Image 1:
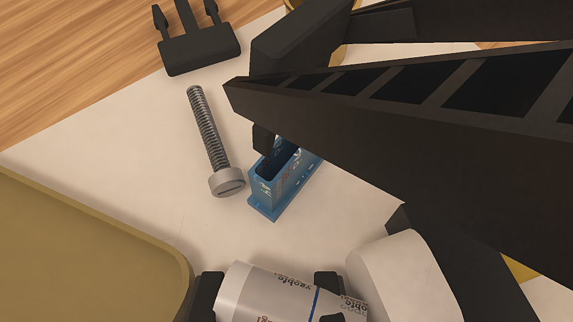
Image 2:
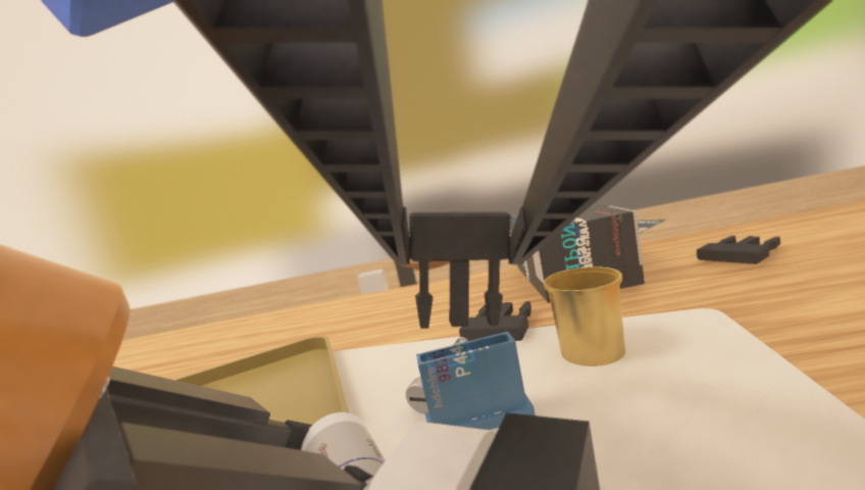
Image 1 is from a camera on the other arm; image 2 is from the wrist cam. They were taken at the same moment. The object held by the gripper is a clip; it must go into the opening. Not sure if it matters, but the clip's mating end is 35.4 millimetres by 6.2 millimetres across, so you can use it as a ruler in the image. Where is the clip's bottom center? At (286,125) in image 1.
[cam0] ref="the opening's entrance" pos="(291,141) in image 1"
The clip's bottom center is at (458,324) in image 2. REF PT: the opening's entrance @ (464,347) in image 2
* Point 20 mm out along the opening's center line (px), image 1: (292,112)
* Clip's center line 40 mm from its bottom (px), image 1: (304,31)
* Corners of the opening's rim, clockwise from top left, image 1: (311,103), (328,113), (269,183), (252,171)
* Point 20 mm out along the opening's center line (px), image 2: (454,301)
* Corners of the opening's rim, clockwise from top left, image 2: (419,354), (505,333), (511,340), (420,362)
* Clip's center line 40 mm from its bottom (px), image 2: (459,226)
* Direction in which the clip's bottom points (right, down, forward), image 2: [0.00, 0.99, 0.15]
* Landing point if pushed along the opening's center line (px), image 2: (463,345)
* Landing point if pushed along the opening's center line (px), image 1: (286,138)
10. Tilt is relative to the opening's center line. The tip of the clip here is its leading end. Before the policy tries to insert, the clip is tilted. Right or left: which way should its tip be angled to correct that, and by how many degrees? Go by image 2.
Right, 12 degrees
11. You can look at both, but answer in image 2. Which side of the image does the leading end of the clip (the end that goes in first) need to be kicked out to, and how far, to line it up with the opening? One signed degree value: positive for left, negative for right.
-12°
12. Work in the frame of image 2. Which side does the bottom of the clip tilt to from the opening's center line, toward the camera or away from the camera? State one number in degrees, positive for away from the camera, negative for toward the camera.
-1
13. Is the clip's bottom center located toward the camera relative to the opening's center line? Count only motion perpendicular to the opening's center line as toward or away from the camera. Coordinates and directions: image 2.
No
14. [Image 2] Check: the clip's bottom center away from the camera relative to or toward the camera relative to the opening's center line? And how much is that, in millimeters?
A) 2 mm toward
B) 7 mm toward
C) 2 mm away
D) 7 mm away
C
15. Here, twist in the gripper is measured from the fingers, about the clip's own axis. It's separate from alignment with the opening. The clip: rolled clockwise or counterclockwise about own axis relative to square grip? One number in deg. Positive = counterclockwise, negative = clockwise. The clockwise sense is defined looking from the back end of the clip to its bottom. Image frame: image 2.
6
